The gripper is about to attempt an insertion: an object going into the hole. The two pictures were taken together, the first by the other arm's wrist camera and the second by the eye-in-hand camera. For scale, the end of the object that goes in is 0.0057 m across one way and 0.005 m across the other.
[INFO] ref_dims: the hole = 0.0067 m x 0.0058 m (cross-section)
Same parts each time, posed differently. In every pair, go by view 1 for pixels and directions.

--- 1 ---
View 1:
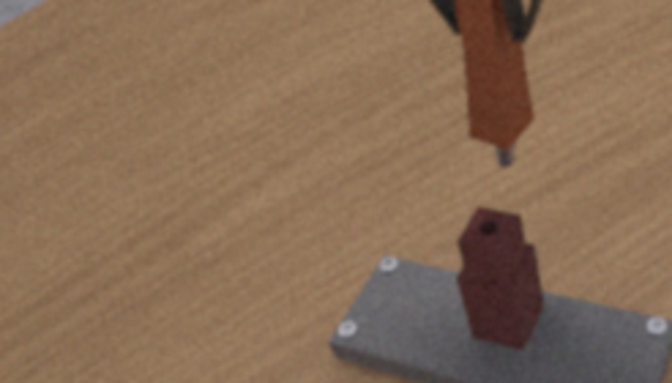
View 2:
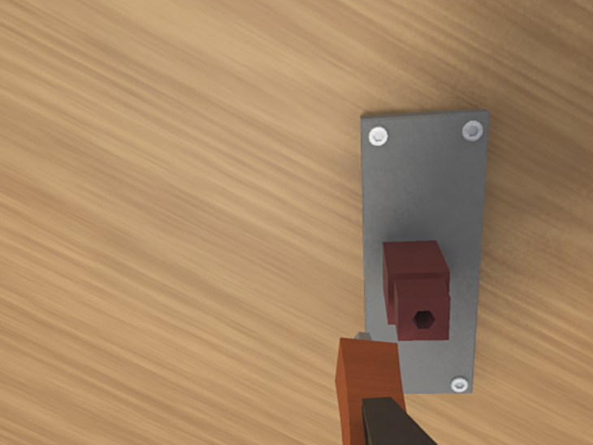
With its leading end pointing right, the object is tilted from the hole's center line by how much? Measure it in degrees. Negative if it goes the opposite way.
-2
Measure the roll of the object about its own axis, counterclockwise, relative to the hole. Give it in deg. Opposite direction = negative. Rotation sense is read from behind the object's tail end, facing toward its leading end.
-8
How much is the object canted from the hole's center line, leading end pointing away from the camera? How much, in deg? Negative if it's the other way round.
+3
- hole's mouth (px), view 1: (489, 227)

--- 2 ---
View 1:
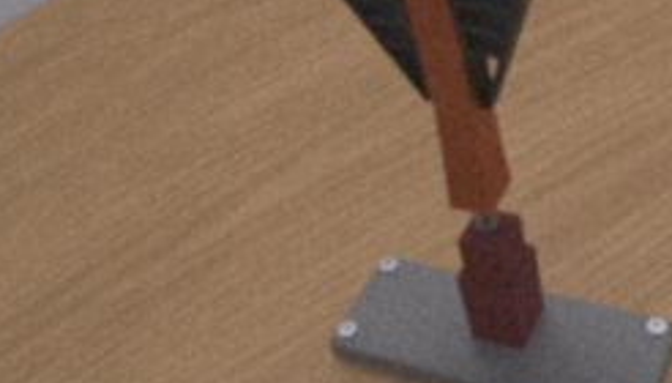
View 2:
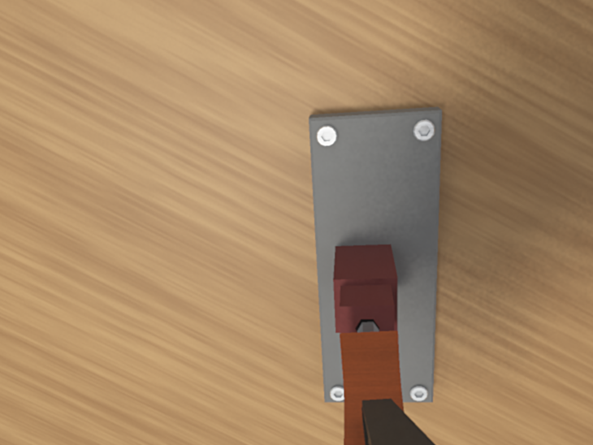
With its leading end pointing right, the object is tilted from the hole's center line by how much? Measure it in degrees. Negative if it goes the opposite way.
0
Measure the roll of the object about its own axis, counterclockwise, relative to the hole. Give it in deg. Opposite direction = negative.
+2
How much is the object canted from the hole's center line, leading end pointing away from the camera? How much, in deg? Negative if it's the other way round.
0
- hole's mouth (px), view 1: (489, 227)
